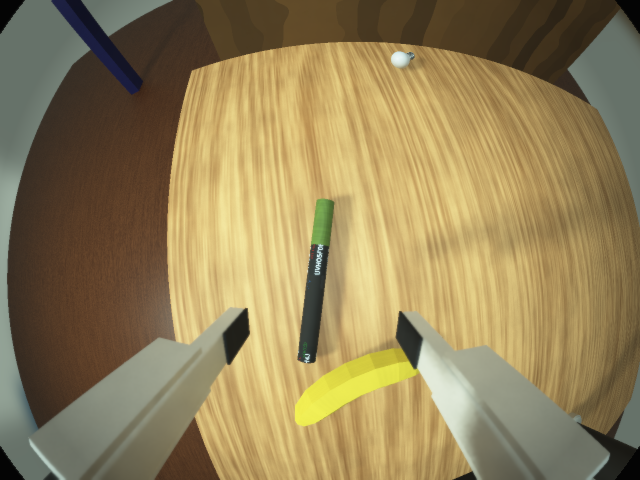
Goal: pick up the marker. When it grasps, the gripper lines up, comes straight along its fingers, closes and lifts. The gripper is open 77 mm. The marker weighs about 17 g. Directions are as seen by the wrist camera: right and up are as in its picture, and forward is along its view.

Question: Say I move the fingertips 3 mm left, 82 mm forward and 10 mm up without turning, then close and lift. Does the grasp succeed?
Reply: Yes.

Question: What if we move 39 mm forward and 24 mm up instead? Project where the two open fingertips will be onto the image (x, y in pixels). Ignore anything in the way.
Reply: [264, 267] and [380, 270]

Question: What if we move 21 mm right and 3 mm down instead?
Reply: [287, 328] and [431, 325]
